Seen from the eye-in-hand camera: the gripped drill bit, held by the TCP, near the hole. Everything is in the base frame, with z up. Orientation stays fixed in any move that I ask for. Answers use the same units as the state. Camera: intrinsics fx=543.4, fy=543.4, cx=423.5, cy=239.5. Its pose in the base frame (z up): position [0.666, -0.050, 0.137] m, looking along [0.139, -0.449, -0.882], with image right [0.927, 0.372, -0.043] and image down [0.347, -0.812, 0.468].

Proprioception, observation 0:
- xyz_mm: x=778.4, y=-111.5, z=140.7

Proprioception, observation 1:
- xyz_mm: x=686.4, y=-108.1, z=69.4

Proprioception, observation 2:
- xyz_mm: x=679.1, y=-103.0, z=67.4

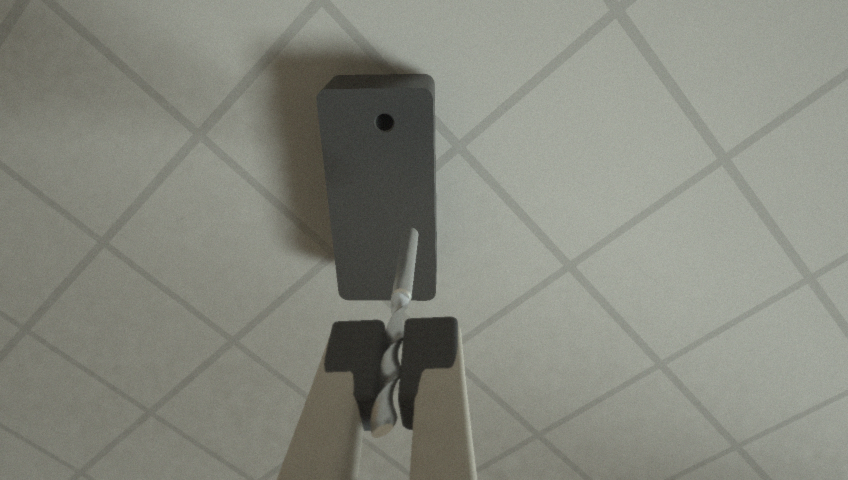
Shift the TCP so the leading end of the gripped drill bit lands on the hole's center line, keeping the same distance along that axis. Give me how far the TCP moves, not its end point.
x=-13.5, y=15.2, z=0.0

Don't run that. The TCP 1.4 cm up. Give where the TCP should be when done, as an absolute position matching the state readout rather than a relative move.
x=679.1, y=-103.0, z=81.4
